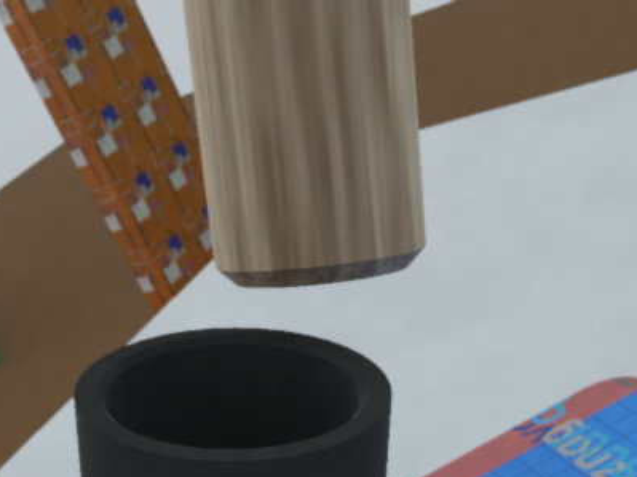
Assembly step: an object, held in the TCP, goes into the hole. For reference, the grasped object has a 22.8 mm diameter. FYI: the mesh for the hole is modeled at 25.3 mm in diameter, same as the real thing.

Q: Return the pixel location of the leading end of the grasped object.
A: (321, 274)

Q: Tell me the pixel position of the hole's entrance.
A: (233, 386)

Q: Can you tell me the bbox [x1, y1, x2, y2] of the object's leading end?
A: [236, 261, 408, 288]

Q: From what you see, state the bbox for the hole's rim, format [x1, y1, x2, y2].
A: [104, 337, 361, 444]

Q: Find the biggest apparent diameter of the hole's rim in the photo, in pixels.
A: 257 px

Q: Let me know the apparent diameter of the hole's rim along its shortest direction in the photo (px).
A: 107 px

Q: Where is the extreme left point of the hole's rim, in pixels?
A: (105, 384)

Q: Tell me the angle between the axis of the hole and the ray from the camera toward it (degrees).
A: 65 degrees

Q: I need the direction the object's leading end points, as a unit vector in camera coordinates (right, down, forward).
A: [0.11, 0.95, 0.28]

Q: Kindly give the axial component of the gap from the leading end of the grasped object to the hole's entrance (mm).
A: 6.0 mm

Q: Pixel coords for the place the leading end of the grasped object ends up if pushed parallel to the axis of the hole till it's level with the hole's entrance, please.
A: (320, 326)

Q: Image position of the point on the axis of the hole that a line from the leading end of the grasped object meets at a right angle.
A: (232, 329)

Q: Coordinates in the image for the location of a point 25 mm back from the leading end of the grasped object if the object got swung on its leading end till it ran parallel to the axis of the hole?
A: (329, 27)

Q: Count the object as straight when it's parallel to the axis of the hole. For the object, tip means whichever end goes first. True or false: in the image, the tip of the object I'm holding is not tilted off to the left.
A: True

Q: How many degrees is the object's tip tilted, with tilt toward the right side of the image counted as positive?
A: 7°

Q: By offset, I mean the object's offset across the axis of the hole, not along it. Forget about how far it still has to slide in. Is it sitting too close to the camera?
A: No

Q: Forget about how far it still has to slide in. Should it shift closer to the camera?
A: Yes

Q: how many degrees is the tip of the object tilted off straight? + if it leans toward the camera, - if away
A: +13°
